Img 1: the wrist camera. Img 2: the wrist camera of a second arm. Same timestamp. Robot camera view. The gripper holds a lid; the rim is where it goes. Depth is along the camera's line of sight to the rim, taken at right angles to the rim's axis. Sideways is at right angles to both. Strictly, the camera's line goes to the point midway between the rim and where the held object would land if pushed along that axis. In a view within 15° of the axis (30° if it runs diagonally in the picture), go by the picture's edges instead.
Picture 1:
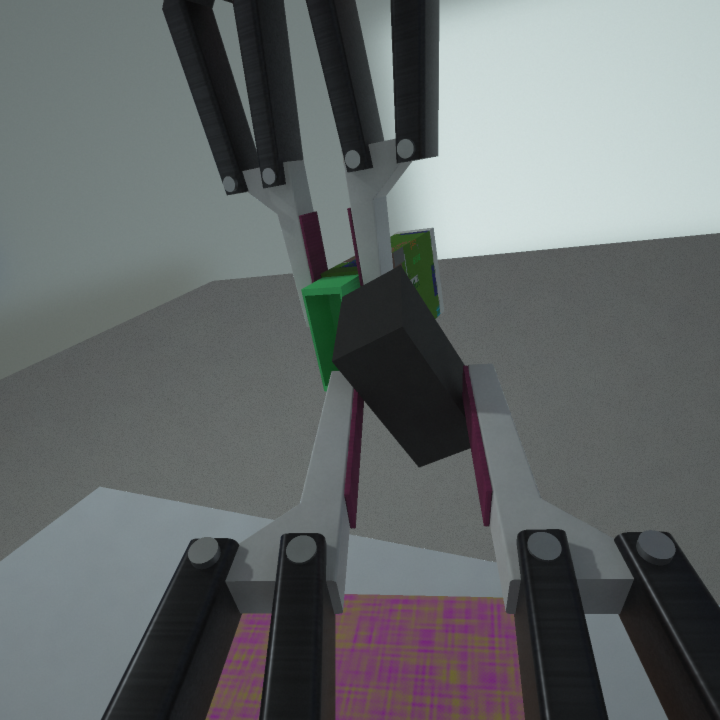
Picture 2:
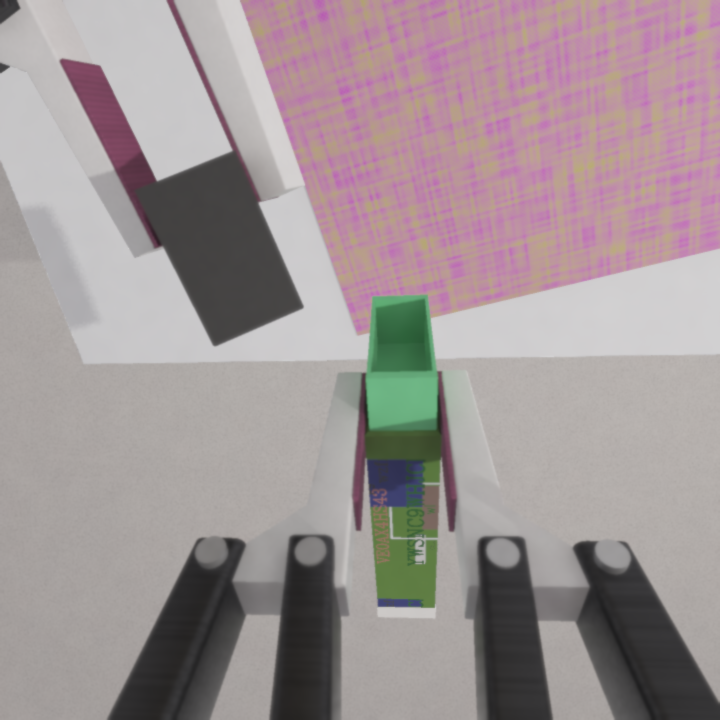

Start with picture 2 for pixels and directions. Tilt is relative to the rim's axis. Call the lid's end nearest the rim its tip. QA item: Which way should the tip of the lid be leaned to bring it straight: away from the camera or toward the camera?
The tip should be leaned 18° away from the camera.
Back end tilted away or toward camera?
away
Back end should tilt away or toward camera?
toward
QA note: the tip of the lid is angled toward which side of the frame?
Right
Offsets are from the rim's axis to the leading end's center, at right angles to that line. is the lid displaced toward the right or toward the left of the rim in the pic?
toward the left
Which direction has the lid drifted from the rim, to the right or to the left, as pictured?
It has drifted to the left.
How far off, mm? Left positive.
28.9 mm
